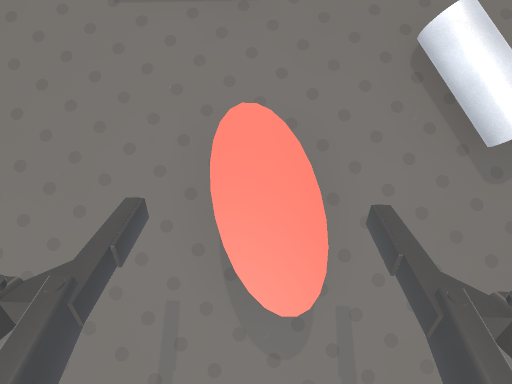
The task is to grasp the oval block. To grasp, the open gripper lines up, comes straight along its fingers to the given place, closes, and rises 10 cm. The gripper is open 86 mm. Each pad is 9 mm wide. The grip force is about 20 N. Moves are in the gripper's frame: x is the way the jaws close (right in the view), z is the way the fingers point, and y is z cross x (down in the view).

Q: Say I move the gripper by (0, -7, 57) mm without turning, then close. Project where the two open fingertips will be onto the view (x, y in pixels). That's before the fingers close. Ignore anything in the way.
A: (180, 135) and (338, 139)

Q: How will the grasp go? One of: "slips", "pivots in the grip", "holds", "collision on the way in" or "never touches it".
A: holds
